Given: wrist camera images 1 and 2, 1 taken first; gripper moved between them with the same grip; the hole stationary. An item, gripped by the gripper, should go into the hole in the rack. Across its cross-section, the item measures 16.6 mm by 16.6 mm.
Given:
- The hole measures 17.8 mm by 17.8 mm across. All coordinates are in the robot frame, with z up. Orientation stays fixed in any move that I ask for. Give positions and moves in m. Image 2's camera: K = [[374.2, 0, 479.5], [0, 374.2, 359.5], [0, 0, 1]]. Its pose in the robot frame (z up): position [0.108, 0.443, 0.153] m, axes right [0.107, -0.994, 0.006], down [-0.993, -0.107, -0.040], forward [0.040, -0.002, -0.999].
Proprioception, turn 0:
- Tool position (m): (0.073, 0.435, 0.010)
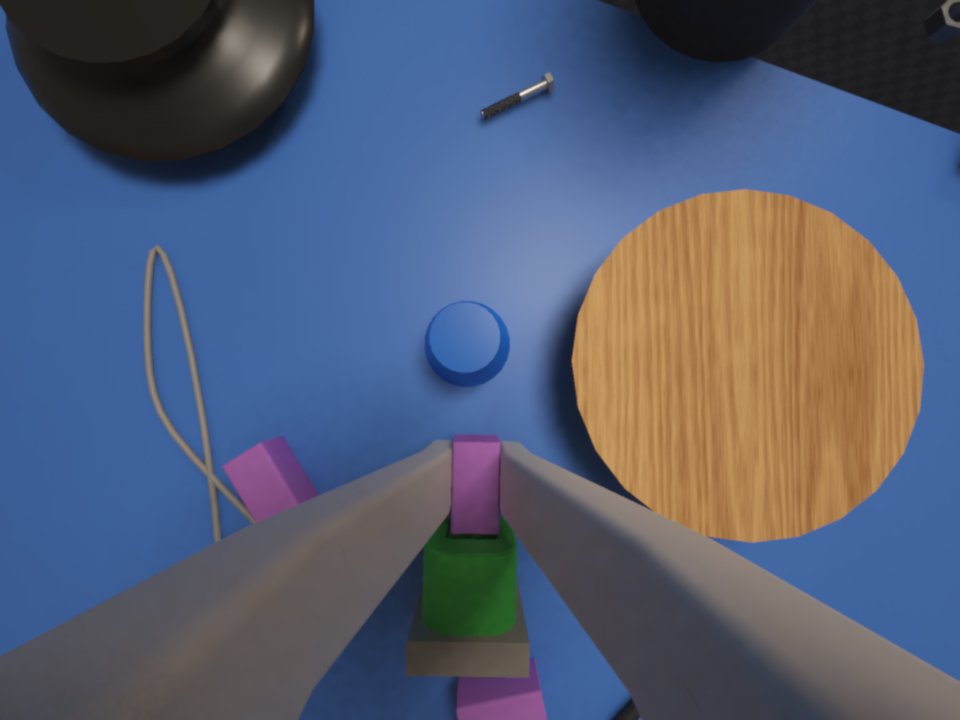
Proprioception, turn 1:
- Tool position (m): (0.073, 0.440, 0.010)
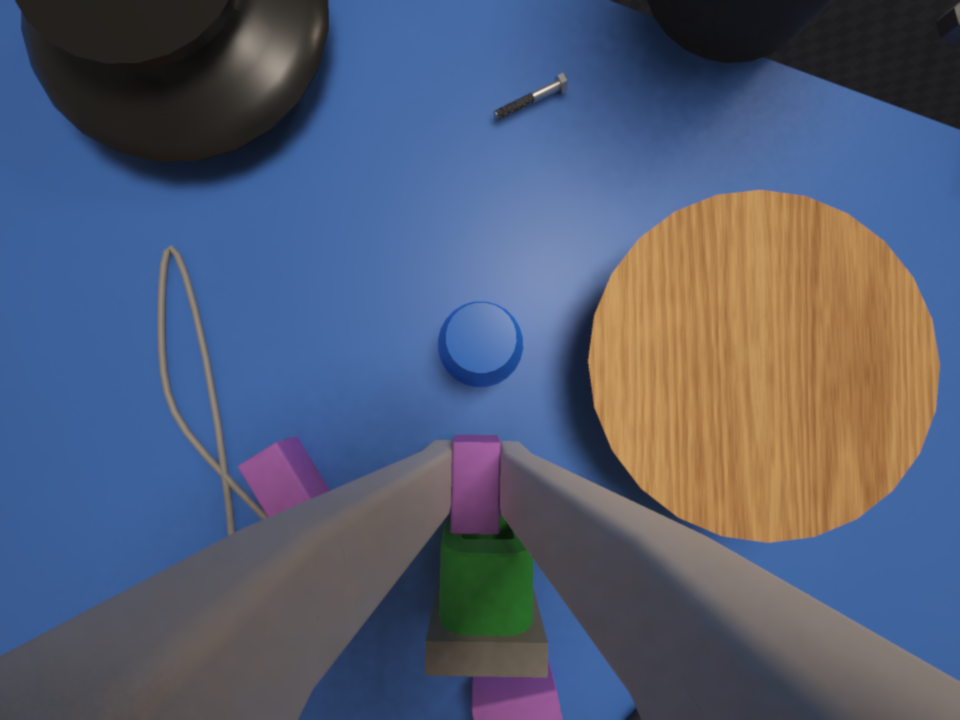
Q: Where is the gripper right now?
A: (0.073, 0.440, 0.010)

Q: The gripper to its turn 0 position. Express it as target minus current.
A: (0.000, -0.005, 0.000)

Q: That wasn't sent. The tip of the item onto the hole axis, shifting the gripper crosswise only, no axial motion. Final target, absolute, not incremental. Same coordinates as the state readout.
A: (0.073, 0.436, 0.010)
